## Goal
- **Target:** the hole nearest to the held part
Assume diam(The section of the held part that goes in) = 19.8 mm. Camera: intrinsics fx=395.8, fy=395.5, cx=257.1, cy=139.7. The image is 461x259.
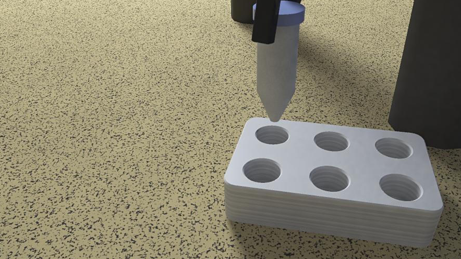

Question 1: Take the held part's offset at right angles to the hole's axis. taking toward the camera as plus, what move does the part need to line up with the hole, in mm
-2 mm

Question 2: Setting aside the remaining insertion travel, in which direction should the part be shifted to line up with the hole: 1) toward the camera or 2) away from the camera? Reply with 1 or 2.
2

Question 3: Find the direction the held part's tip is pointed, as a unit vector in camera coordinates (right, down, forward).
[-0.01, 0.83, 0.55]

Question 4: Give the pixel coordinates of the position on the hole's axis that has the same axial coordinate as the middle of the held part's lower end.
(263, 117)

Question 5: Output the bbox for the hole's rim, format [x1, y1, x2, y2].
[243, 159, 280, 181]

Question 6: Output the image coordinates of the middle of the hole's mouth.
(262, 169)

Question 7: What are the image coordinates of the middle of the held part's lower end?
(274, 119)

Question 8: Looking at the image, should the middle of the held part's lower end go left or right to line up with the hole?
left

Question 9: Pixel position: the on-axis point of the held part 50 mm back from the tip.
(278, 27)

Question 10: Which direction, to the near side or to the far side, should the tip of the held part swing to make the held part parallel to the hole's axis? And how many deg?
0°

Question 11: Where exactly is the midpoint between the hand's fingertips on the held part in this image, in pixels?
(274, 39)

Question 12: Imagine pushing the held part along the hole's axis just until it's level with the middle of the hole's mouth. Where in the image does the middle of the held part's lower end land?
(272, 172)

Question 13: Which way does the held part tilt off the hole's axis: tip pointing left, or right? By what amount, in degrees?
0°

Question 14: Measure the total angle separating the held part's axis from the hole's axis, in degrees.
0°
